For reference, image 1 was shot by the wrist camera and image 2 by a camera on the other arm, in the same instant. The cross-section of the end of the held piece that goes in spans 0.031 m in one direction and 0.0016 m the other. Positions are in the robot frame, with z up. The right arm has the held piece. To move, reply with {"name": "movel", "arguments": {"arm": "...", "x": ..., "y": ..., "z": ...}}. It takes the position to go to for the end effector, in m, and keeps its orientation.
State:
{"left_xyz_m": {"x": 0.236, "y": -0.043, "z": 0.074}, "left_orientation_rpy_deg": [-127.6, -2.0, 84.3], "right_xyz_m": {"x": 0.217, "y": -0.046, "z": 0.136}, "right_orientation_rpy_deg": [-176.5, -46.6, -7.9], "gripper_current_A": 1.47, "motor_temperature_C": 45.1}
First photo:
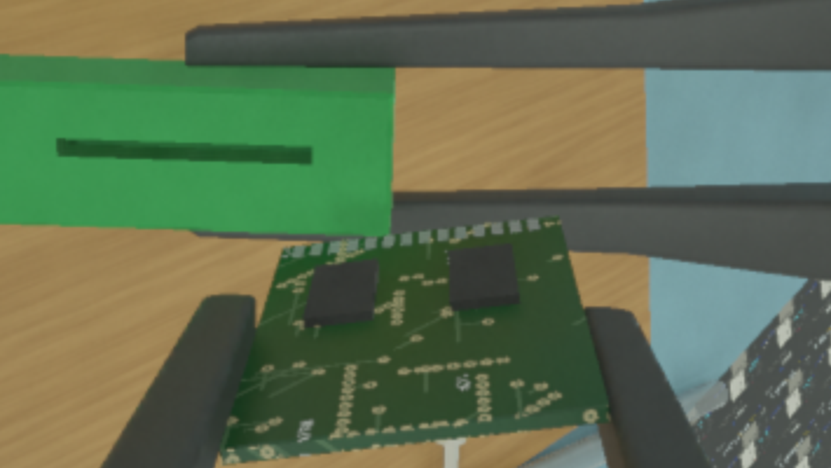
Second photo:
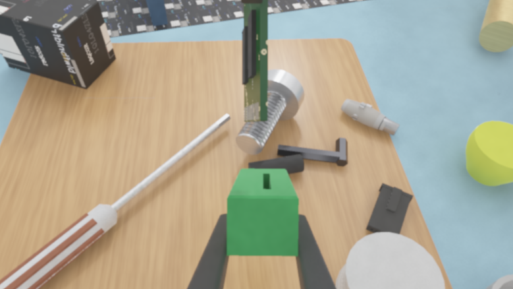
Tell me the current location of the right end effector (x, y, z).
{"x": 0.217, "y": -0.046, "z": 0.136}
